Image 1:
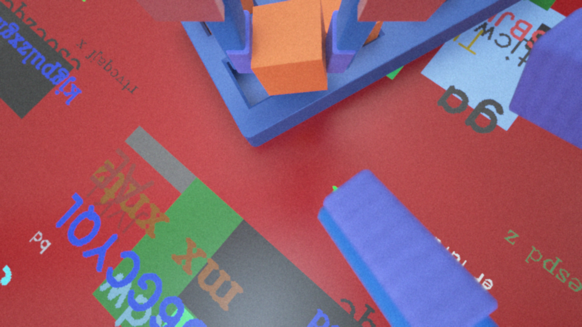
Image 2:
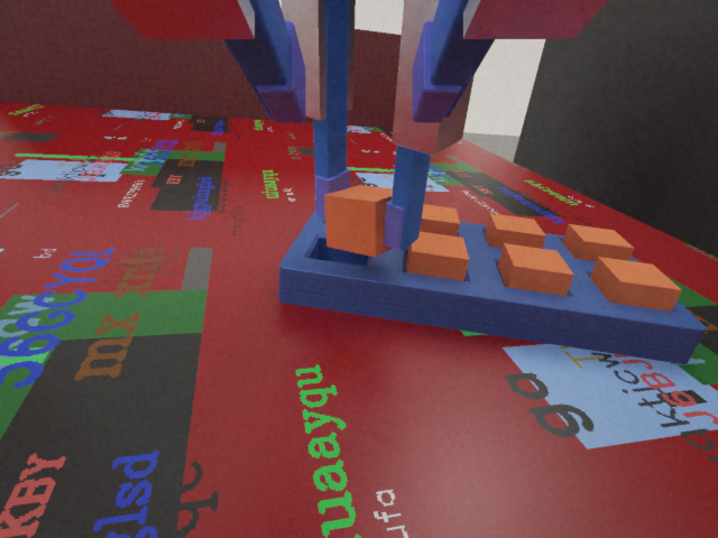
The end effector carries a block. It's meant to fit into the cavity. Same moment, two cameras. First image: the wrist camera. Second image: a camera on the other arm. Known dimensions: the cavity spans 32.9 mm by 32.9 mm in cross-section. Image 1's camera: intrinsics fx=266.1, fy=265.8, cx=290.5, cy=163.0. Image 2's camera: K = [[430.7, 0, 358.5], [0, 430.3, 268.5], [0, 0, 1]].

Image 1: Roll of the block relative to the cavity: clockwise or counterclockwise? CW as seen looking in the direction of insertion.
clockwise

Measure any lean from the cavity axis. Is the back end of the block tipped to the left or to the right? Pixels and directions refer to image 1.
left

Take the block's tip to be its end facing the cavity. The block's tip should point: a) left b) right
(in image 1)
a

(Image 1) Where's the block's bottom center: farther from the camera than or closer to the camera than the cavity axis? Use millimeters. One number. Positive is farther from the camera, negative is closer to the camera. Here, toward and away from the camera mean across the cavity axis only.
-10

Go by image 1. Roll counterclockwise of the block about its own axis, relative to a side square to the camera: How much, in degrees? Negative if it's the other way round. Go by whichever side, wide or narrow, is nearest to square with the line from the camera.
-17

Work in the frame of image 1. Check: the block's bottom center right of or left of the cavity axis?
right
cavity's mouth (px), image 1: [262, 69]
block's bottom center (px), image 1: [297, 65]
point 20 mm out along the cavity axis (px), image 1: [255, 48]
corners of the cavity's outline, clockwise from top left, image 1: [225, 60], [273, 35], [300, 77], [250, 105]
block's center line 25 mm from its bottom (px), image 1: [287, 35]
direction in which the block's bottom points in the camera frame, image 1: [0.22, 0.19, 0.96]
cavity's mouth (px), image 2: [341, 248]
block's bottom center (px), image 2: [367, 243]
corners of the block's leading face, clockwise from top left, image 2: [326, 246], [361, 232], [407, 241], [375, 257]
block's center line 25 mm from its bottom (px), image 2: [366, 198]
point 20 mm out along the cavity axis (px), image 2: [344, 216]
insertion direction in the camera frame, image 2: [-0.10, 0.89, 0.45]
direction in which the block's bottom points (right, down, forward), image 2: [0.02, 0.93, 0.36]
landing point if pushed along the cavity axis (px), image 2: [365, 264]
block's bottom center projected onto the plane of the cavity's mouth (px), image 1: [298, 77]

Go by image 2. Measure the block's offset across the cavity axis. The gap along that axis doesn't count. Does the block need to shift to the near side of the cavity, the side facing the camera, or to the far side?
far

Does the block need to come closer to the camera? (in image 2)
No.

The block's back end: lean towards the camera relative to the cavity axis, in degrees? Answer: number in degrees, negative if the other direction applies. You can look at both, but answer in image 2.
-5
